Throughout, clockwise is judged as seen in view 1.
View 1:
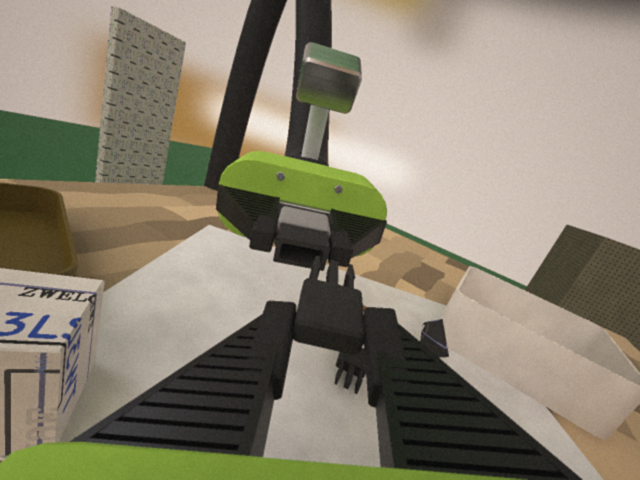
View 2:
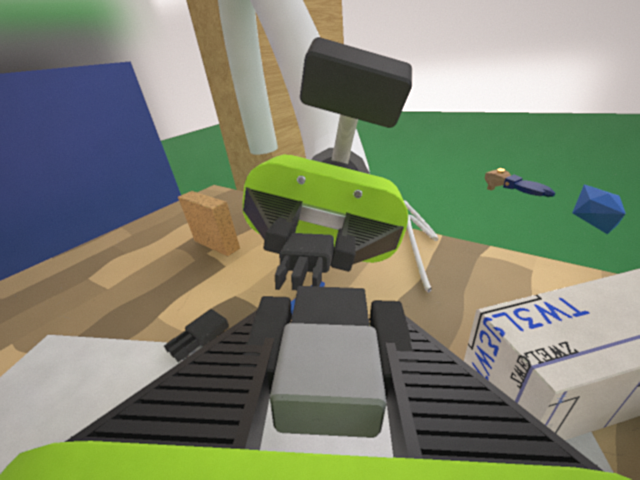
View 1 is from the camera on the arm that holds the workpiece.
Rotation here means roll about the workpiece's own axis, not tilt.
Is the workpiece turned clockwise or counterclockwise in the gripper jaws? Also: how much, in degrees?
clockwise, 12°
